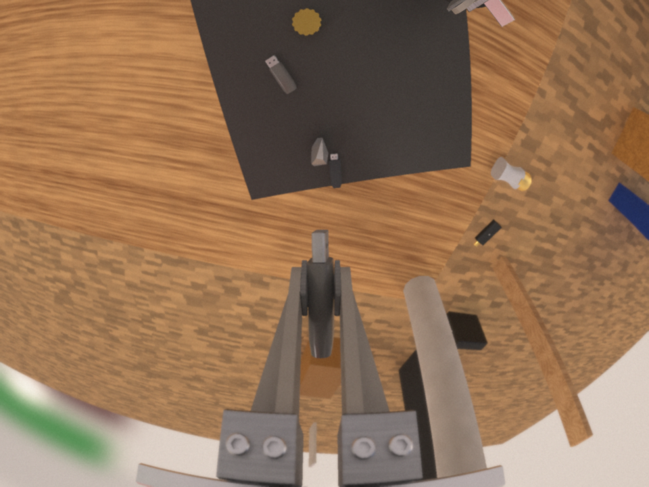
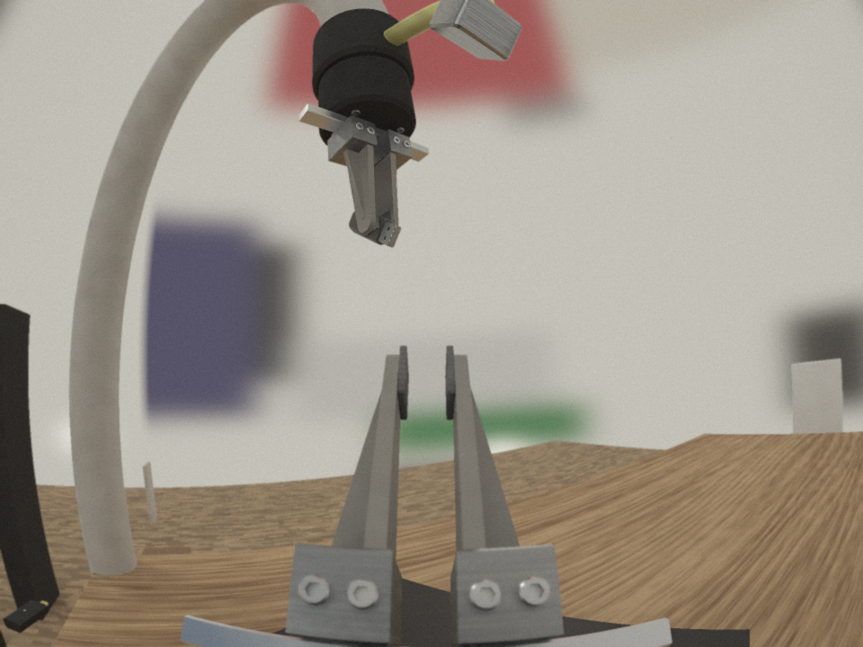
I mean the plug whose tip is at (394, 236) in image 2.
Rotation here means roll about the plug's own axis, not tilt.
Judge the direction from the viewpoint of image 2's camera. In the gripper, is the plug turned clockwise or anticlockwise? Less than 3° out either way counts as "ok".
clockwise
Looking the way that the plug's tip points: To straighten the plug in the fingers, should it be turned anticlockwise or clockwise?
clockwise
